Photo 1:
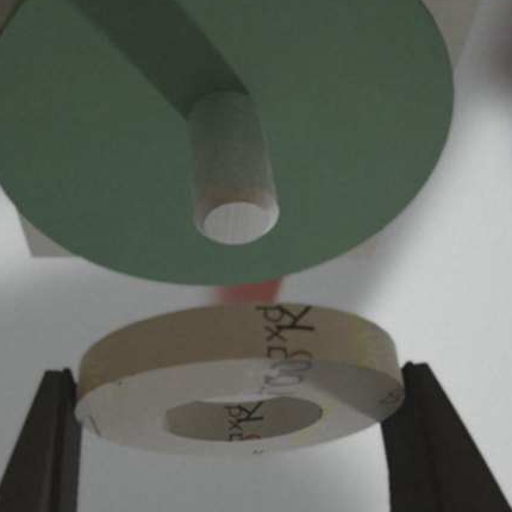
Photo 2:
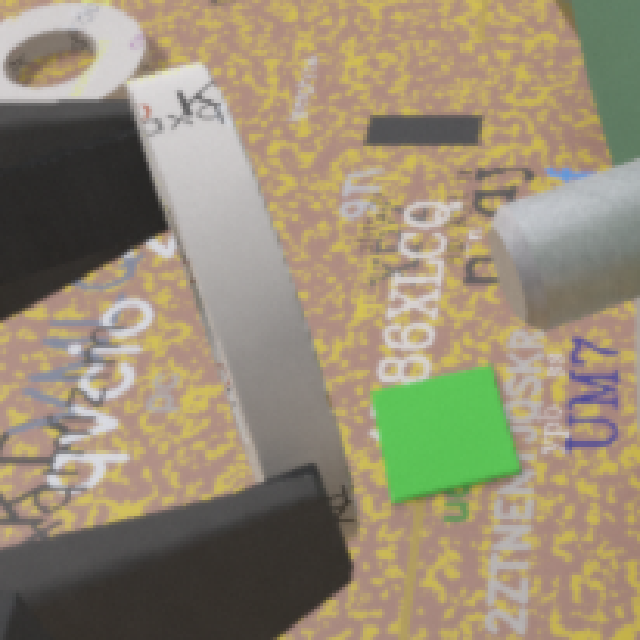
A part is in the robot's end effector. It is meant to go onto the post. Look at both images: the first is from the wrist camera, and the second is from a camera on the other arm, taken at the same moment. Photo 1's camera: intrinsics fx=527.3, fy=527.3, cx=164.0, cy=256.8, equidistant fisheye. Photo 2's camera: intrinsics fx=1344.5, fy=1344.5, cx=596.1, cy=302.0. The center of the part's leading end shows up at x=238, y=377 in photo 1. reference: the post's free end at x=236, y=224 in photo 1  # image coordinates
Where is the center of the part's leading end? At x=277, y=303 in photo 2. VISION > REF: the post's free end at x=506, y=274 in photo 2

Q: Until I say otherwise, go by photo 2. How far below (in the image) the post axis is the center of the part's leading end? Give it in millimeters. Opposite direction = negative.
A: -5
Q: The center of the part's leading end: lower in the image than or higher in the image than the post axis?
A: higher
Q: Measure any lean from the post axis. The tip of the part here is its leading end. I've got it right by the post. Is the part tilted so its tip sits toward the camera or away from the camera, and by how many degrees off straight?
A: Tip away from the camera, 2°
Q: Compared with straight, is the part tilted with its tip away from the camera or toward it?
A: It's tilted with its tip away from the camera.
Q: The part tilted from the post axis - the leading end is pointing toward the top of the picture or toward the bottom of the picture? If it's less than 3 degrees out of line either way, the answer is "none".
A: none
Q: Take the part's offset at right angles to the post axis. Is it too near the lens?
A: Yes
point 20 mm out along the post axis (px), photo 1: x=246, y=320
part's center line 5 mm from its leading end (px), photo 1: x=240, y=405
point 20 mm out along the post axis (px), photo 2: x=345, y=331
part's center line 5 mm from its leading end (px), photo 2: x=232, y=317
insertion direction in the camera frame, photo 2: [0.91, -0.33, 0.26]
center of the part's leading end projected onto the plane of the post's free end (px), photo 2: x=502, y=226
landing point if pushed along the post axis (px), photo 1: x=229, y=252
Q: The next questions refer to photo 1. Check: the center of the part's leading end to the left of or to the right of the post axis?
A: left
